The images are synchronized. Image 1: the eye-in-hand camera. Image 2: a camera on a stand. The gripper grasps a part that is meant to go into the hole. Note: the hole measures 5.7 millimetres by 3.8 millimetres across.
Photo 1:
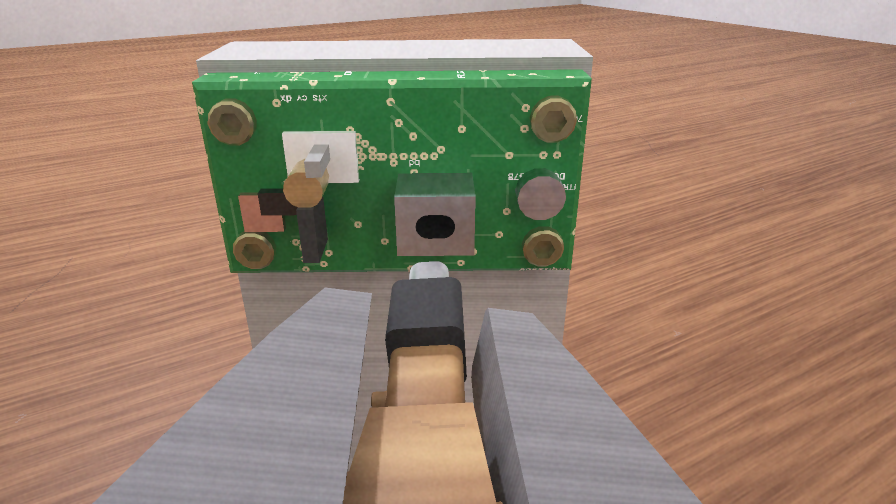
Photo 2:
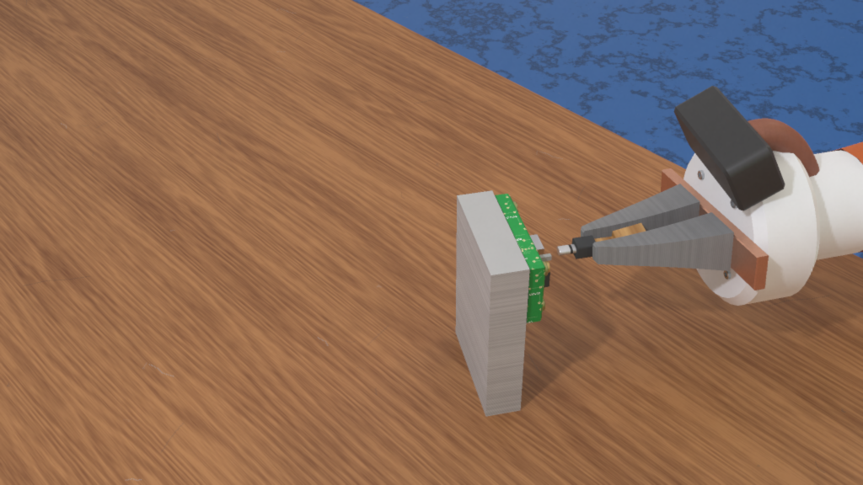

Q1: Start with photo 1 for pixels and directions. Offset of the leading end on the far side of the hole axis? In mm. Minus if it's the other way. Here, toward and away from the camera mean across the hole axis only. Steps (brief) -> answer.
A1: Photo 1: leading end at (429,271), hole at (435,227)
Photo 2: leading end at (558,251), hole at (540,249)
Let g be the gap along the axis, d the offset away from photo 1's camera, and s the offset to the right in photo 1
s ≈ -0.7 mm
In photo 1 it looks 6.0 mm out along the axis: 0.44 g + 0.9 d + 0.01 s = 6.0
In photo 2 it looks 8.5 mm out along the axis: 0.96 g - 0.17 d - 0.21 s = 8.5
Solving: g = 9.1 mm, d = 2.2 mm
=> 2.2
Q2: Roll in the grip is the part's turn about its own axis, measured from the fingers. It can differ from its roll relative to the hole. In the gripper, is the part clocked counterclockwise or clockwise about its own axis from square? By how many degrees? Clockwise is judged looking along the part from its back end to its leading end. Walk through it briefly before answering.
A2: Across its leading end, its midline runs from (410,272) to (448,270)
Square in the fingers, that would run from (410,269) to (448,274)
So it's rolled about 13° counterclockwise
=> 13 degrees counterclockwise
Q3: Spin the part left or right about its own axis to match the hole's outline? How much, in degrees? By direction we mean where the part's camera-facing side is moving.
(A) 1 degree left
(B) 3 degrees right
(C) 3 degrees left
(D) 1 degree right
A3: B
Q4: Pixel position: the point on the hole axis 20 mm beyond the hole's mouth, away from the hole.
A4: (434,303)
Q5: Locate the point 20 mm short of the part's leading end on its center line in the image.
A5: (426,370)
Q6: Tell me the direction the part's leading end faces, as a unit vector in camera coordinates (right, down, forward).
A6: [-0.01, -0.47, 0.88]
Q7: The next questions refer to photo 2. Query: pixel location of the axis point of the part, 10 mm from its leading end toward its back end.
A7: (577,248)
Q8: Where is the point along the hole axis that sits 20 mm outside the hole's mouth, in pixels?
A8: (579,243)
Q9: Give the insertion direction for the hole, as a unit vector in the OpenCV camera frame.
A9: [-0.97, 0.14, -0.17]
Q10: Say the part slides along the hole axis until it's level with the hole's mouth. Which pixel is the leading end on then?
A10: (540,253)
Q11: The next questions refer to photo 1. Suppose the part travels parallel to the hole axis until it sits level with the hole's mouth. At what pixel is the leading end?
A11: (430,240)
